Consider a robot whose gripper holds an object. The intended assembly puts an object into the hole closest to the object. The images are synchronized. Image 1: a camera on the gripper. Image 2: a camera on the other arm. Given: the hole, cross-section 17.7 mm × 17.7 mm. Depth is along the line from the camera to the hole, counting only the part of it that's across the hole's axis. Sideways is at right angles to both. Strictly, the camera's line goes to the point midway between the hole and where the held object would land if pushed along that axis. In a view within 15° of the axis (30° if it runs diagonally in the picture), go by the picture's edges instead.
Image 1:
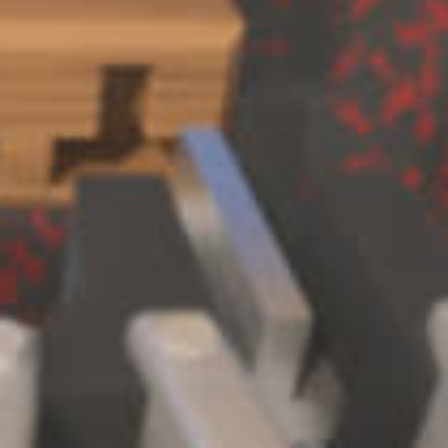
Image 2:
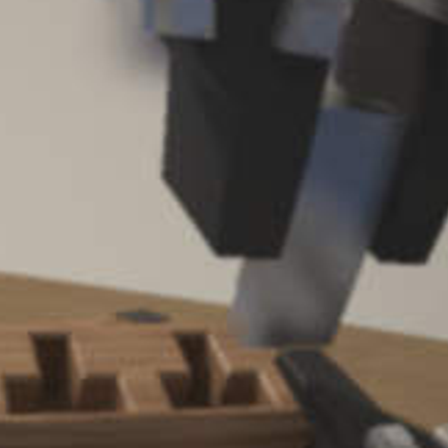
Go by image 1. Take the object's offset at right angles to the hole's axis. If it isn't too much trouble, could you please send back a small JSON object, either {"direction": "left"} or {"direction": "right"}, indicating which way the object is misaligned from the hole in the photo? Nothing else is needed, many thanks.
{"direction": "right"}
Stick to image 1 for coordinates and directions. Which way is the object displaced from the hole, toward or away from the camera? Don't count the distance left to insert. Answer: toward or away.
away
